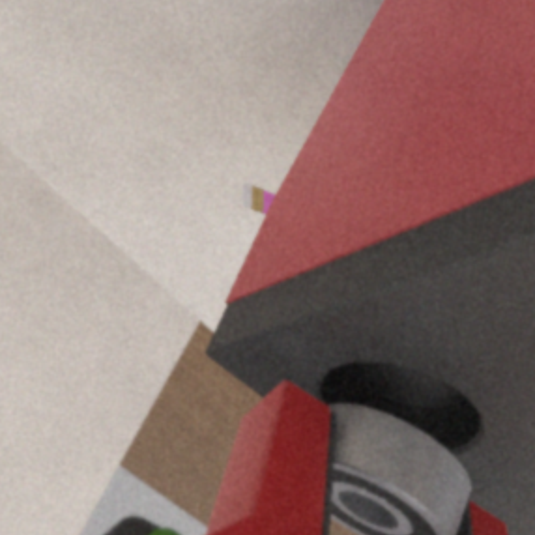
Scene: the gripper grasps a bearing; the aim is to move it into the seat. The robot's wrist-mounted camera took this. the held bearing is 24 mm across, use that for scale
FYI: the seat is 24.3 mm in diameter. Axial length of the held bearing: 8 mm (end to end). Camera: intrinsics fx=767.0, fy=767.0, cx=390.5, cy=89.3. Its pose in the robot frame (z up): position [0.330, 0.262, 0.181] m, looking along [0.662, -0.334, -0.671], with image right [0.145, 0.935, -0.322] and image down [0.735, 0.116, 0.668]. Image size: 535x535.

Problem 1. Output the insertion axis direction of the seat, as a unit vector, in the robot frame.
[0.08, -0.11, -0.99]
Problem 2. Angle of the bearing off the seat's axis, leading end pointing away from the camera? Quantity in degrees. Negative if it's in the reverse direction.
-3.4
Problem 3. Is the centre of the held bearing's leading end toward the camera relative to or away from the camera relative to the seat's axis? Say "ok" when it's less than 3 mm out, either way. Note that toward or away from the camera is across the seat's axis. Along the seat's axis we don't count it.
ok
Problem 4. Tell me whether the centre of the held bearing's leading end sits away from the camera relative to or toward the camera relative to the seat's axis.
Away
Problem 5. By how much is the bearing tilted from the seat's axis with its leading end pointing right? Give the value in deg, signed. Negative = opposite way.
10.0
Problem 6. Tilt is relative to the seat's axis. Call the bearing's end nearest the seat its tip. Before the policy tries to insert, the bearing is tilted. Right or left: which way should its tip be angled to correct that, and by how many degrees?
Left, 10.0 degrees
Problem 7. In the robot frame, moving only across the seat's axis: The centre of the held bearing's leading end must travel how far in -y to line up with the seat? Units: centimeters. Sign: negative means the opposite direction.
0.00
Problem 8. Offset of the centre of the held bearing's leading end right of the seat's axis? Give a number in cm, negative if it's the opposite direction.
0.05
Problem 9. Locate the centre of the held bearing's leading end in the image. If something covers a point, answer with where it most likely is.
(391, 454)
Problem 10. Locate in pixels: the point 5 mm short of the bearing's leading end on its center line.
(377, 488)
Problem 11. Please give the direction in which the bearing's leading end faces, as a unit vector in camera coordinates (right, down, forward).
[0.39, -0.61, 0.69]
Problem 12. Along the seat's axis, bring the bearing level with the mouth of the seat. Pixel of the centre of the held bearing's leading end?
(399, 419)
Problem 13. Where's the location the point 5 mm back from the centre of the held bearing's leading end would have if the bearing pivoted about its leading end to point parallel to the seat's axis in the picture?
(383, 490)
